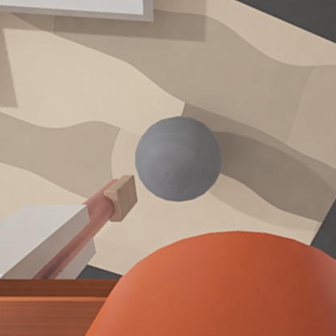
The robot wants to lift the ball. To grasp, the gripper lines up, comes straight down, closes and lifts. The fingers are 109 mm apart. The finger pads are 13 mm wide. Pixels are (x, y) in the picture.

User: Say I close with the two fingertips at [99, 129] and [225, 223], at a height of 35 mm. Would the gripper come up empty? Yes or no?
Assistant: No
